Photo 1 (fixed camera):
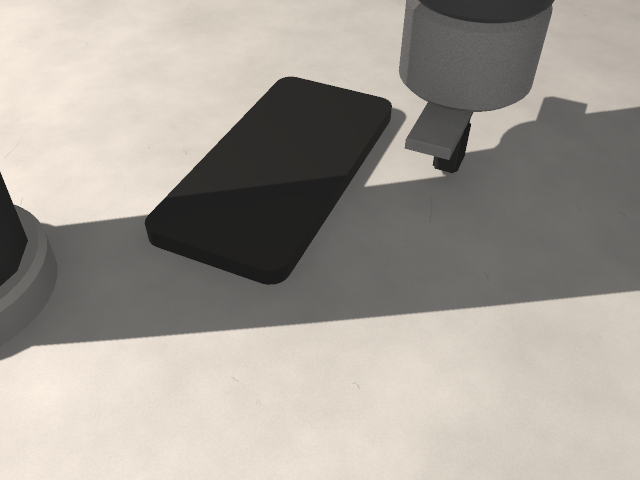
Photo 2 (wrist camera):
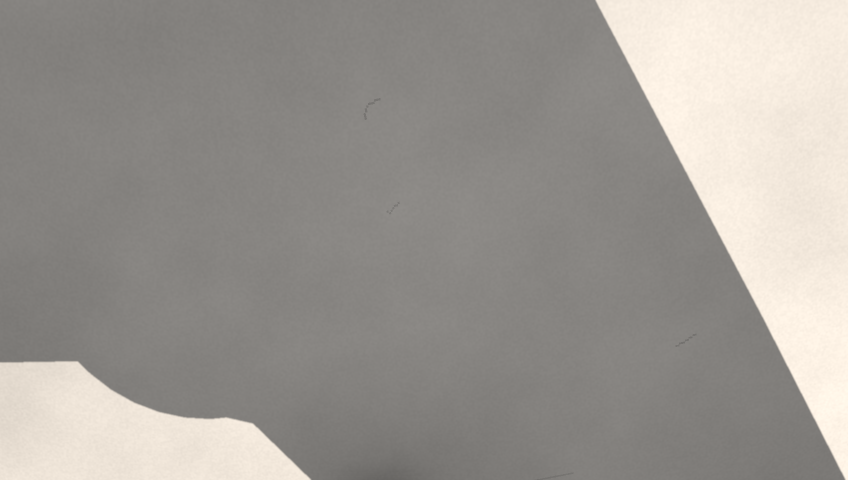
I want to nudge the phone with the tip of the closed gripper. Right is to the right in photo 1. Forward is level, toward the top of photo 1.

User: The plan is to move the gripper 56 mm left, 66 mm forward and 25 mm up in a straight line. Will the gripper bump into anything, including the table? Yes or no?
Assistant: No
